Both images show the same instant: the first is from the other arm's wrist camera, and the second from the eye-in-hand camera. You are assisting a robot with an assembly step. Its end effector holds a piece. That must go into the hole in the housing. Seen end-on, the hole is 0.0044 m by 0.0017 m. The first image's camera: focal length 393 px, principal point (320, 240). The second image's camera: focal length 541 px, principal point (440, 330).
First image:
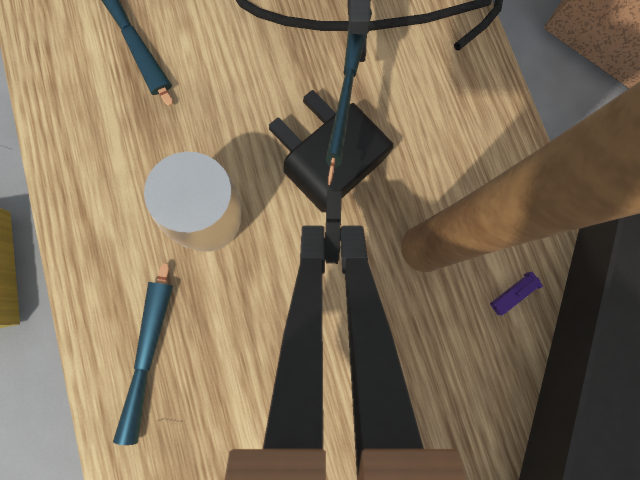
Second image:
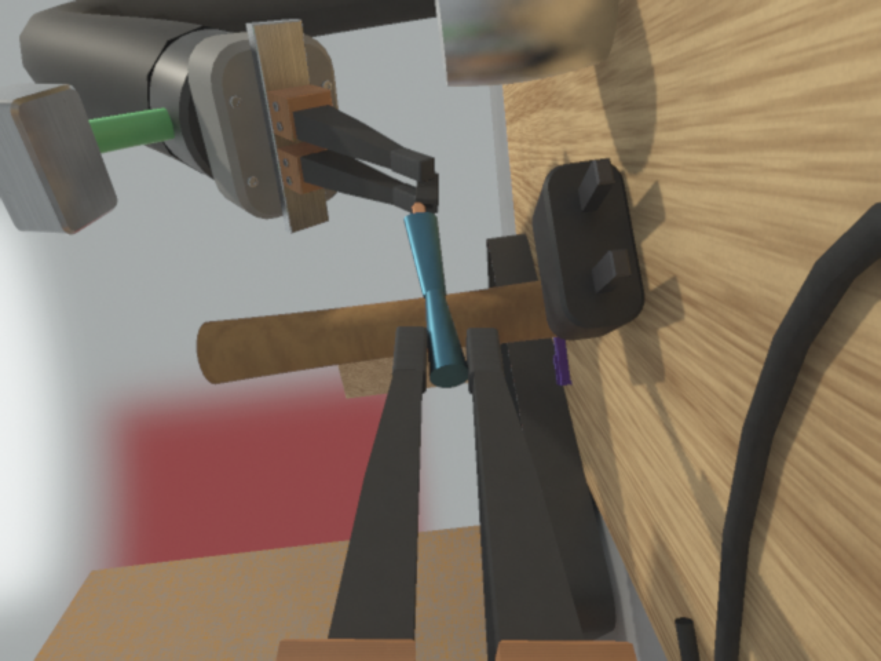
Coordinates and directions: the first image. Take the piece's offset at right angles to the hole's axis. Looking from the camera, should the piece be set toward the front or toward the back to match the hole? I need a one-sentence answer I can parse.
It should be set toward the back.
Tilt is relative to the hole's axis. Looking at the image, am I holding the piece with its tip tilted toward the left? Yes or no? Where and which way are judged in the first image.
Yes
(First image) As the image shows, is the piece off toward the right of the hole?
No
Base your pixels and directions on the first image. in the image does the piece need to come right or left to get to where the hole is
right
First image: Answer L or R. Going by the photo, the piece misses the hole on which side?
L
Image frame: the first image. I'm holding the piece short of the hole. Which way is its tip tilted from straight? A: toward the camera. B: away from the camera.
A
